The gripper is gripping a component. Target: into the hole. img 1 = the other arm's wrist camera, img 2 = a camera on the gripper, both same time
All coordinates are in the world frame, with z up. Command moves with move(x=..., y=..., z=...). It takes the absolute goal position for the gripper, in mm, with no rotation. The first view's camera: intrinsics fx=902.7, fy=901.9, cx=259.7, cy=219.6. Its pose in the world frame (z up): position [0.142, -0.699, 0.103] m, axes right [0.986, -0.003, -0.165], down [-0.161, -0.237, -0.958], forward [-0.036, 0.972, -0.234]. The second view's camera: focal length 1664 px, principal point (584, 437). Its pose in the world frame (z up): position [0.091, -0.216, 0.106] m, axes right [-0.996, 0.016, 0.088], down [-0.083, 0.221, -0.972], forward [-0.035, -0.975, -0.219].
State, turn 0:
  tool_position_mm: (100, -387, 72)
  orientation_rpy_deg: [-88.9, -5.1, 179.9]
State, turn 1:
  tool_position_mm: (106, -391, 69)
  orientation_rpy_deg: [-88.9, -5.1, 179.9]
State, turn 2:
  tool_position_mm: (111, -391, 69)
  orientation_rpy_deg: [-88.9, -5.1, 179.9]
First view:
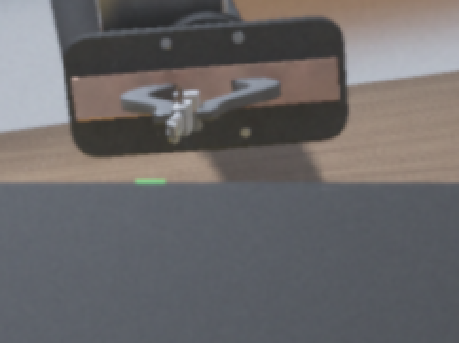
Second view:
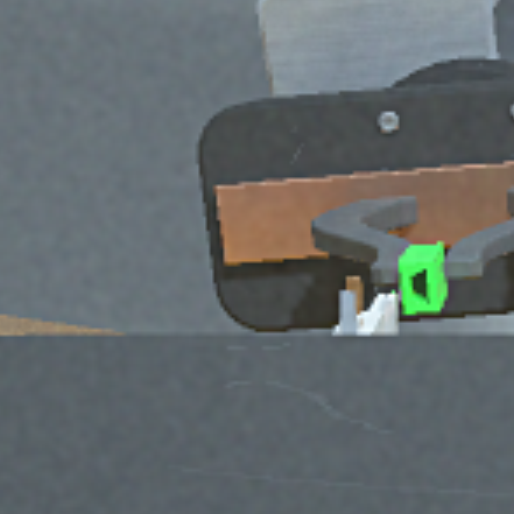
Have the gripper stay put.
move(x=111, y=-391, z=69)
